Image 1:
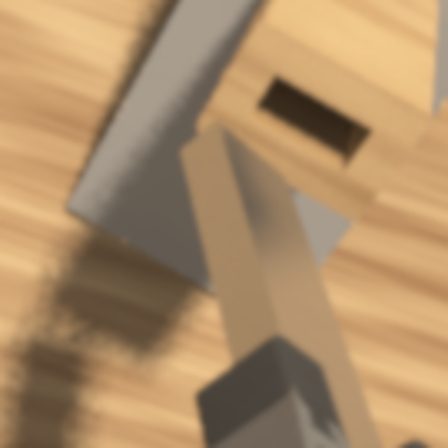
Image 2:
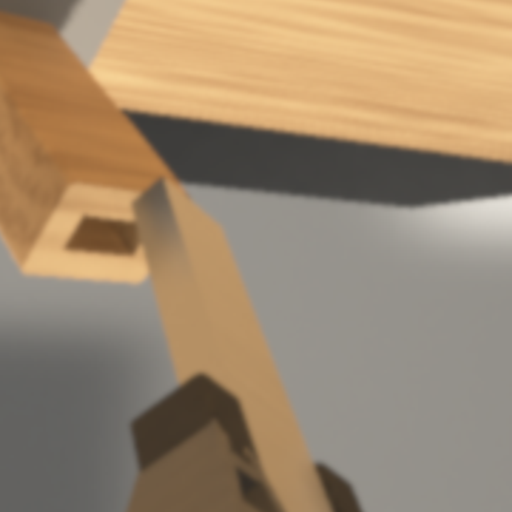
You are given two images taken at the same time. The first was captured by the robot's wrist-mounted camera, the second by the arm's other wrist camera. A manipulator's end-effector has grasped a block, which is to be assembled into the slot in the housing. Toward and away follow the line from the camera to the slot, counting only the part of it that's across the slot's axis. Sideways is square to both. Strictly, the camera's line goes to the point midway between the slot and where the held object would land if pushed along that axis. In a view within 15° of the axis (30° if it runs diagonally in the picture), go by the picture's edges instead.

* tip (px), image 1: [232, 162]
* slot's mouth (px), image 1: [309, 123]
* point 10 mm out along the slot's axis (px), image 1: [301, 149]
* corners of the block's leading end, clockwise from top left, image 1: [179, 149], [216, 117], [285, 176], [248, 205]
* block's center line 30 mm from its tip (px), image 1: [271, 291]
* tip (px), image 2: [176, 213]
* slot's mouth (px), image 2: [108, 236]
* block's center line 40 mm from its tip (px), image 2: [226, 367]
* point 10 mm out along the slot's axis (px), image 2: [134, 274]
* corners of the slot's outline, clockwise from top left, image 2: [83, 214], [154, 223], [132, 257], [62, 250]
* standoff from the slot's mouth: 0.43 cm
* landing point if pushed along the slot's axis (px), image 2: [164, 198]
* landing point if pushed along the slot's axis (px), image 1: [237, 152]
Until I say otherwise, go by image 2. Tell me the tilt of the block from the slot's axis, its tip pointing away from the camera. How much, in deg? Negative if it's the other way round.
18.8
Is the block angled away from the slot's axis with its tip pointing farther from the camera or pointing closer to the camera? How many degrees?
farther, 18.8 degrees
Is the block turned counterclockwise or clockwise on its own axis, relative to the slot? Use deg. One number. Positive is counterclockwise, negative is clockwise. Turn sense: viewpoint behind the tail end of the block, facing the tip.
-18.8
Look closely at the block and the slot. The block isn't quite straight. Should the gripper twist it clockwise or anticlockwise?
anticlockwise
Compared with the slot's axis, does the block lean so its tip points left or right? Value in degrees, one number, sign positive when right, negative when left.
11.5
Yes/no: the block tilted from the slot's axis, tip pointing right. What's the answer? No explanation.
yes
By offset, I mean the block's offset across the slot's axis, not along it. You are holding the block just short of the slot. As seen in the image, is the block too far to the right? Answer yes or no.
Yes
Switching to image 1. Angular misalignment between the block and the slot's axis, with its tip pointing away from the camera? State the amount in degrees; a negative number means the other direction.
-5.2
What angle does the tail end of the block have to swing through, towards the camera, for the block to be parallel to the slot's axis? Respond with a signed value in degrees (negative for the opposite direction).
5.2
